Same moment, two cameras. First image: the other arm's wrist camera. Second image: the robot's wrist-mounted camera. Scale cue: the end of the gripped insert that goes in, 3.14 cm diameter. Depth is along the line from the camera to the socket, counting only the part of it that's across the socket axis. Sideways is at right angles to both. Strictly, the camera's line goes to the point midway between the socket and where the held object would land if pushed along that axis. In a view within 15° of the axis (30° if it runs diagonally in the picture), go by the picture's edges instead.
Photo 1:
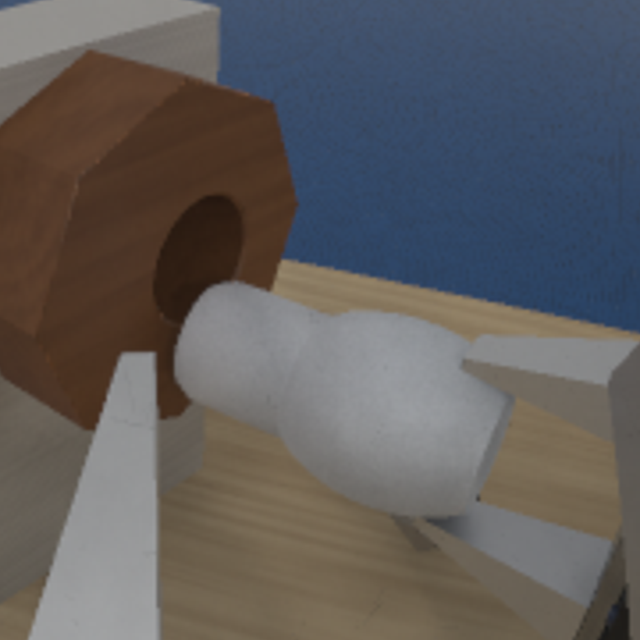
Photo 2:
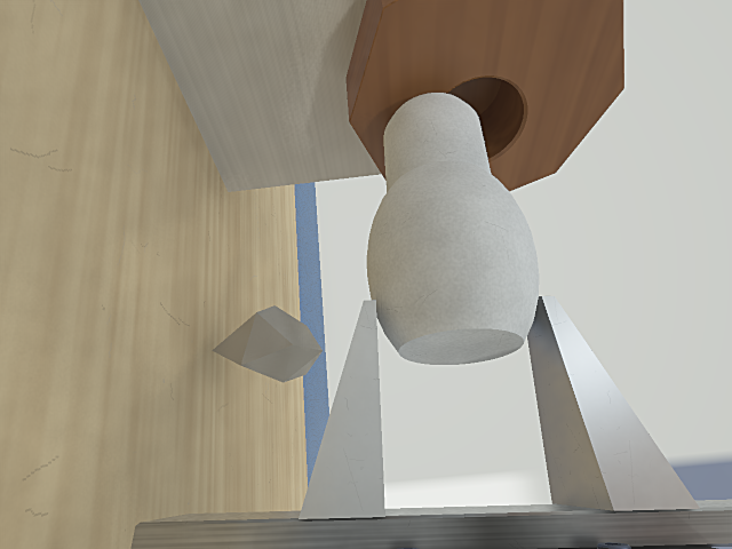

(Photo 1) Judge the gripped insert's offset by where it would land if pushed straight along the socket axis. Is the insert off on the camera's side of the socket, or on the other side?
the other side
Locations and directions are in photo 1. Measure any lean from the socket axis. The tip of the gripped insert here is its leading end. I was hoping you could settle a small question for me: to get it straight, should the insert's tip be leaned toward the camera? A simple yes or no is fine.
No
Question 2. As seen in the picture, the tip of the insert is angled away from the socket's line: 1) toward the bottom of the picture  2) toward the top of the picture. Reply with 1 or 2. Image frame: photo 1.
1
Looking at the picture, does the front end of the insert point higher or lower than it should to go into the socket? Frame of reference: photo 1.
lower
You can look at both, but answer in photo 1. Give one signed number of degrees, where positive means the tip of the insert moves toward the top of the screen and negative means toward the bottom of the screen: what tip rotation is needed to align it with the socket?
4
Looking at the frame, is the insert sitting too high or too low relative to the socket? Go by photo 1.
Too low
